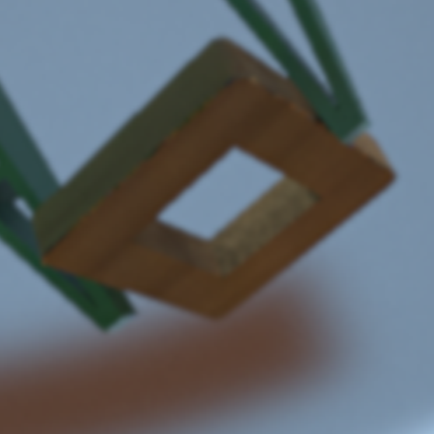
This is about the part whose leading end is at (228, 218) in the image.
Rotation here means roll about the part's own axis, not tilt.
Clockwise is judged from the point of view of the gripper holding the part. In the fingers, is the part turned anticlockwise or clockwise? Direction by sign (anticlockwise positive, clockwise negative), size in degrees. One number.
-5
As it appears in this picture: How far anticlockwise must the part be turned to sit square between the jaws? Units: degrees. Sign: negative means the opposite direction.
-5
